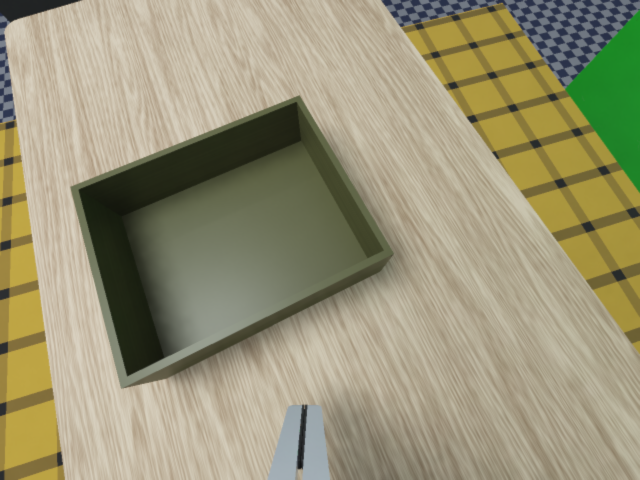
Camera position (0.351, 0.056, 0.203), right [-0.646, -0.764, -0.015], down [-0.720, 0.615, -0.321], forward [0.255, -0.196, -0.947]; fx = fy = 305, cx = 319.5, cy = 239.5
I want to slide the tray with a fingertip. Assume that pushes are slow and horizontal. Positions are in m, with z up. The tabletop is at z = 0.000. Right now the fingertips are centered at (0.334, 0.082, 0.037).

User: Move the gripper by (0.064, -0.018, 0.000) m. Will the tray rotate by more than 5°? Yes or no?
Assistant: No
